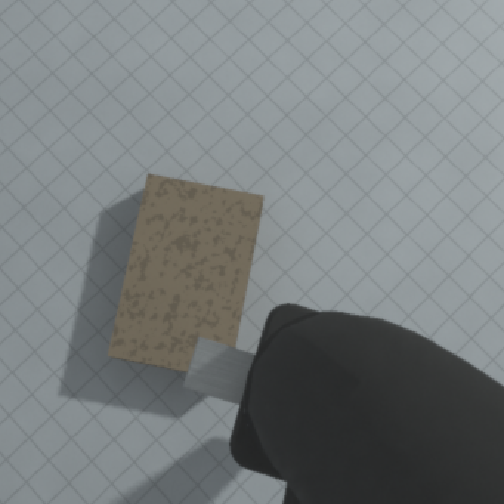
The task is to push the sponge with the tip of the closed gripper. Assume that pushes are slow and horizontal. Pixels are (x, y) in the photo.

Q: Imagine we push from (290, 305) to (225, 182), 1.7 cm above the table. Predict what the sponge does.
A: It slides, and turns counterclockwise by about 25° (seen from above).
